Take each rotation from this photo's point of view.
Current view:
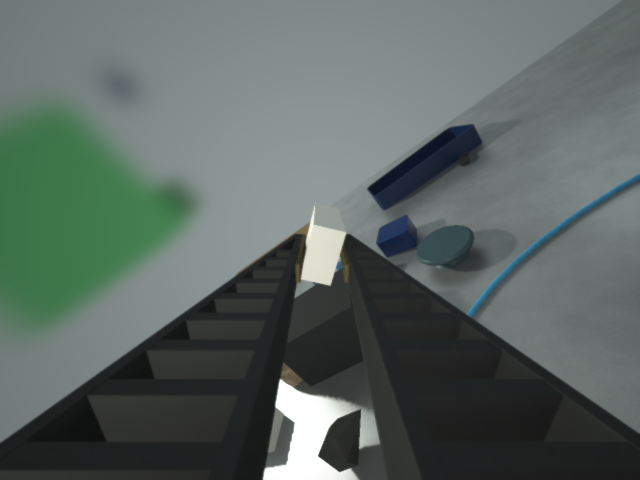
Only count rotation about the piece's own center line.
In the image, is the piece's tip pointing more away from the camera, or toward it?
Away

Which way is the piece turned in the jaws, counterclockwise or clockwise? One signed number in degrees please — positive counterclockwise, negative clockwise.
-14

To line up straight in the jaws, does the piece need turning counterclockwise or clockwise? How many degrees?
14 deg counterclockwise
